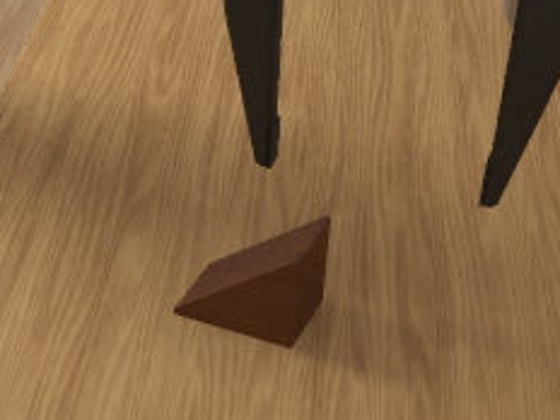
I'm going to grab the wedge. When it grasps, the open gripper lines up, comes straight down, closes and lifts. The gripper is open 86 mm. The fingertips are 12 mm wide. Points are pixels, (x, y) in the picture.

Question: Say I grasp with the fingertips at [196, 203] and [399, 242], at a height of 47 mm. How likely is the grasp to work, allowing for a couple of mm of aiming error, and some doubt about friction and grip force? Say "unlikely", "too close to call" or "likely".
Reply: unlikely
